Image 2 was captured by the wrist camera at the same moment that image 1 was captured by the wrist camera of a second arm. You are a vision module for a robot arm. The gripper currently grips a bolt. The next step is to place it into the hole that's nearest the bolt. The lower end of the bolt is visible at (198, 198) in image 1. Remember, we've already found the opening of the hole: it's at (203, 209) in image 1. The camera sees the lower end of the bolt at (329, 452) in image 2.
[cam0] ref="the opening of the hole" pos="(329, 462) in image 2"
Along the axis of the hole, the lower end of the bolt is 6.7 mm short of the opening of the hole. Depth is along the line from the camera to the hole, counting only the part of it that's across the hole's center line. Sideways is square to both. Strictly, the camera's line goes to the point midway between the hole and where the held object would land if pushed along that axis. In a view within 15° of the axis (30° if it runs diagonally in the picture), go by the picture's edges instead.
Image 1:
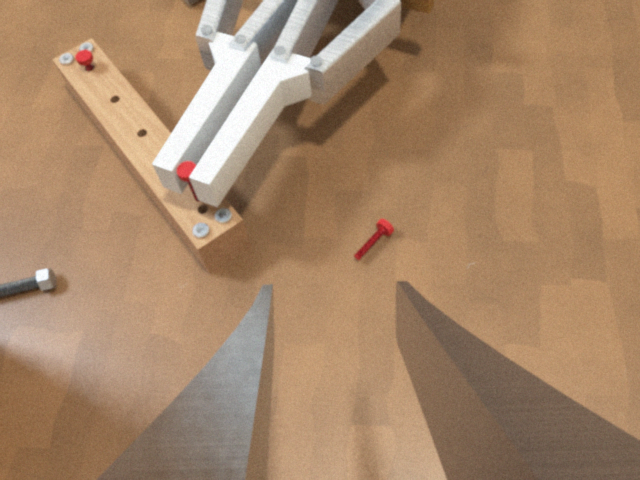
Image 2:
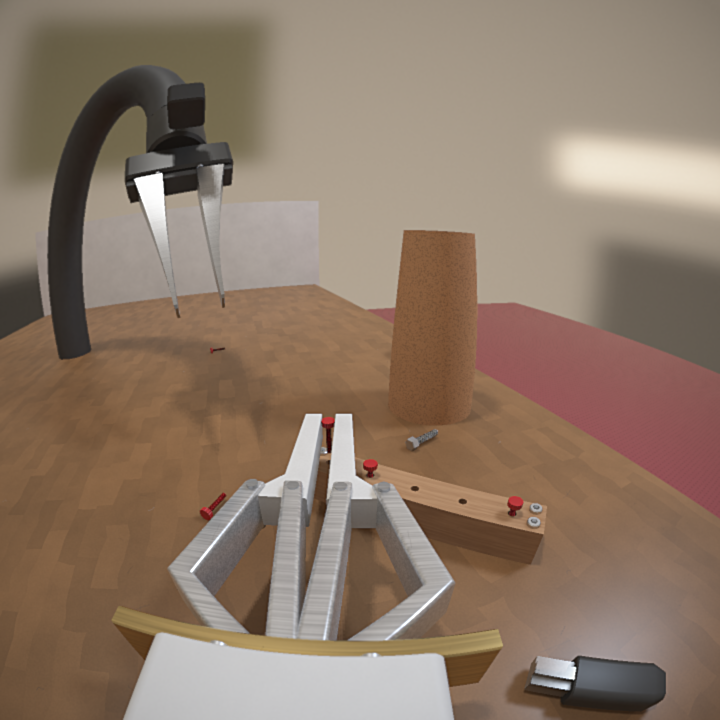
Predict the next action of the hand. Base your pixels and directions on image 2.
It's lined up and straight, so push it straight in.
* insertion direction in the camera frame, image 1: [0.07, 0.50, 0.86]
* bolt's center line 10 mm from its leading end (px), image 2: (328, 435)
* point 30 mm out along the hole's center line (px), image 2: (327, 411)
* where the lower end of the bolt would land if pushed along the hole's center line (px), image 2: (329, 462)
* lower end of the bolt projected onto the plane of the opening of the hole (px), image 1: (202, 208)
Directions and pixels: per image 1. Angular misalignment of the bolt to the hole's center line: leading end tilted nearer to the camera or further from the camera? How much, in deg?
0 degrees
